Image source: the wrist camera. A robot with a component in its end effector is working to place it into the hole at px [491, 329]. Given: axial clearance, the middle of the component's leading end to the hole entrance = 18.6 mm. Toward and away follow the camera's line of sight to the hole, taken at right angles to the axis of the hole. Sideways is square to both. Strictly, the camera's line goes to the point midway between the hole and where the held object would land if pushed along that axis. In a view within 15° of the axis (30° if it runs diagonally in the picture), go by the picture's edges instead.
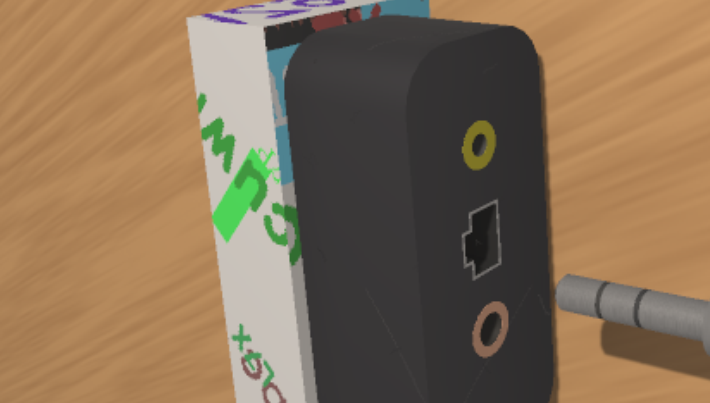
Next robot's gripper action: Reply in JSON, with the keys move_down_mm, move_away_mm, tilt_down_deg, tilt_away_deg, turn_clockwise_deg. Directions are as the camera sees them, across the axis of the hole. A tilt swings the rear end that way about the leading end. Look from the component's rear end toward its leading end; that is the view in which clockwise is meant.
{"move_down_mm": 10.2, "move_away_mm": 8.9, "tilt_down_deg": 3, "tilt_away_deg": 2, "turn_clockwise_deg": 0}
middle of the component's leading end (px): (562, 291)
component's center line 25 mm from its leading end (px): (688, 317)
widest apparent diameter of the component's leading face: 26 px
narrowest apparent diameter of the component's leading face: 14 px
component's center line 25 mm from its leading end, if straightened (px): (688, 327)
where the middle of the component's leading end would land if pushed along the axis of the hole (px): (481, 267)
